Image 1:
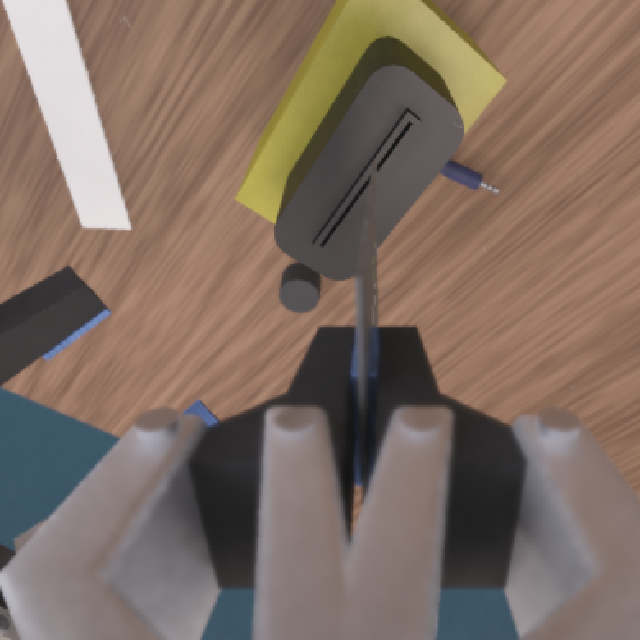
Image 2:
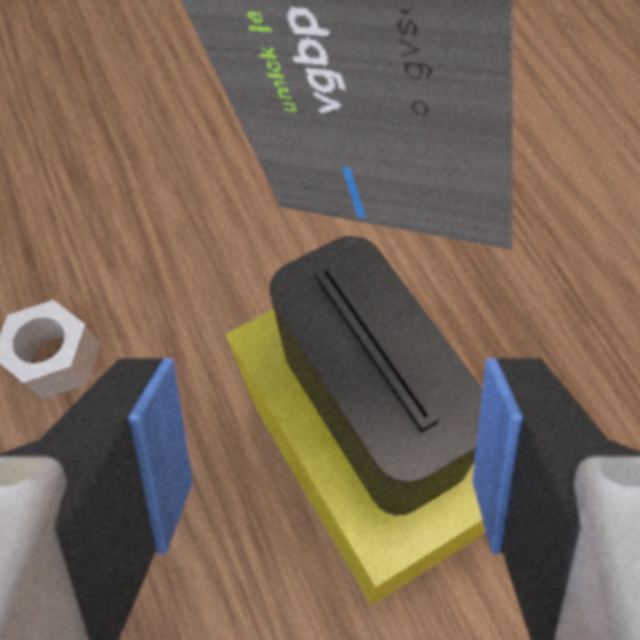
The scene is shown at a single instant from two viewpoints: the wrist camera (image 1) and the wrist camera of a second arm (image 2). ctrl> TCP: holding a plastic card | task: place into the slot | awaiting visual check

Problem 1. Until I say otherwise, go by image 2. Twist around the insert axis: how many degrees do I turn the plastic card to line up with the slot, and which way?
36°, clockwise

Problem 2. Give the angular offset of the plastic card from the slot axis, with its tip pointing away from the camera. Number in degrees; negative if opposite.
-2

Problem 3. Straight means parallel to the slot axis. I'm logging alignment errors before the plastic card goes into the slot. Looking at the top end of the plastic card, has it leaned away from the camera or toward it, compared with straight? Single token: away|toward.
away

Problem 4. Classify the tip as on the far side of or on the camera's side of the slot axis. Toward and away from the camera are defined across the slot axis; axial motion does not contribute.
Far side

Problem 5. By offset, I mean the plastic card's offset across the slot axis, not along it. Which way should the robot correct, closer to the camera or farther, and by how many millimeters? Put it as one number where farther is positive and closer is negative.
-3.0 mm
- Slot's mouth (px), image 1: (362, 189)
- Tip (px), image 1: (376, 262)
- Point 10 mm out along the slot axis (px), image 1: (362, 202)
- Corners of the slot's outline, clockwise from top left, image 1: (407, 123), (411, 126), (323, 246), (320, 244)
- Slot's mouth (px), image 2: (373, 340)
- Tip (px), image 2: (388, 226)
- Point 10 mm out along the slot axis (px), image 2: (374, 322)
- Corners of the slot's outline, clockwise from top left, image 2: (324, 273), (328, 271), (427, 413), (422, 415)
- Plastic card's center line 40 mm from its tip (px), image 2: (344, 61)
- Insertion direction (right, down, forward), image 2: [0.01, 0.37, 0.93]
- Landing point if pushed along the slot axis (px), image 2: (381, 331)
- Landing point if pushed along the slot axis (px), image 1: (372, 192)
